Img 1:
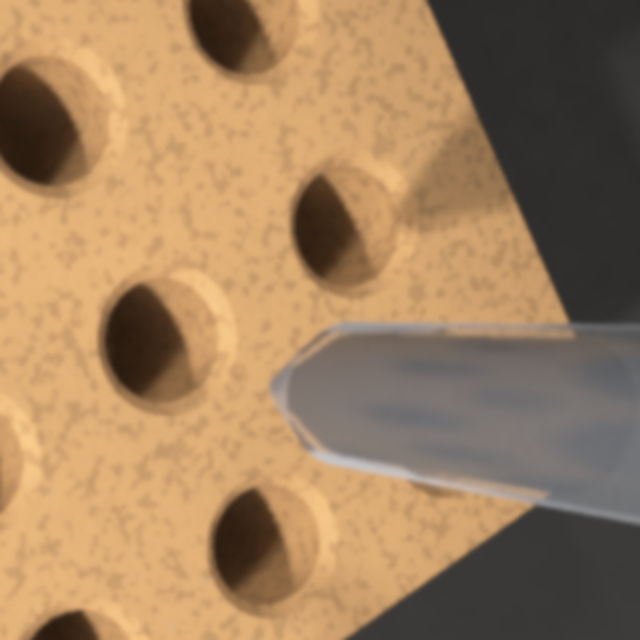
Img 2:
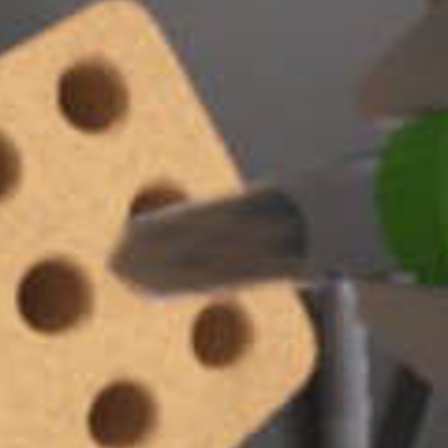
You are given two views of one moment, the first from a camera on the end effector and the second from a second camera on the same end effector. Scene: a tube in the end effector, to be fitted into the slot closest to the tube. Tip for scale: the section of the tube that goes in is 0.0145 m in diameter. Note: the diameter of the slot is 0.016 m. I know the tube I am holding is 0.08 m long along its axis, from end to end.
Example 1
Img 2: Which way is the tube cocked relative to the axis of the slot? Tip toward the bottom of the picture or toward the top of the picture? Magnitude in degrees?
4° down

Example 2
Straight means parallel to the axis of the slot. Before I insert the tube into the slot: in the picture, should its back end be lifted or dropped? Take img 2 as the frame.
Dropped

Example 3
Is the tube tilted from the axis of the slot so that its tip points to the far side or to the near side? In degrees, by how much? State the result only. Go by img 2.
0°

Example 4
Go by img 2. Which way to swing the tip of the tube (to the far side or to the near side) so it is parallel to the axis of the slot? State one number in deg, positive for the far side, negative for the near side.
0

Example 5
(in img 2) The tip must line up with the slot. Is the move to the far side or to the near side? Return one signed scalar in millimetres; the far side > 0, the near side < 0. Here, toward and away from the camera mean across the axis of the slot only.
+1

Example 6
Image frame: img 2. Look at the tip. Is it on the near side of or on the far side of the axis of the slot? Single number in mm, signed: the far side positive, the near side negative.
-1
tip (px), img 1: x=283, y=387
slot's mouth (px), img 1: x=168, y=339
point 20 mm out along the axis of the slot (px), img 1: x=245, y=331
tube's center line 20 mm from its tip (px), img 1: x=392, y=398
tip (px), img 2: x=114, y=264
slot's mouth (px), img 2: x=54, y=298
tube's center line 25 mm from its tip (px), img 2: x=194, y=249
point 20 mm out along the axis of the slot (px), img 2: x=101, y=300
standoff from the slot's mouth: 27 mm
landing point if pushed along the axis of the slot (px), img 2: x=49, y=266
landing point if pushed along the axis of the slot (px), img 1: x=173, y=391
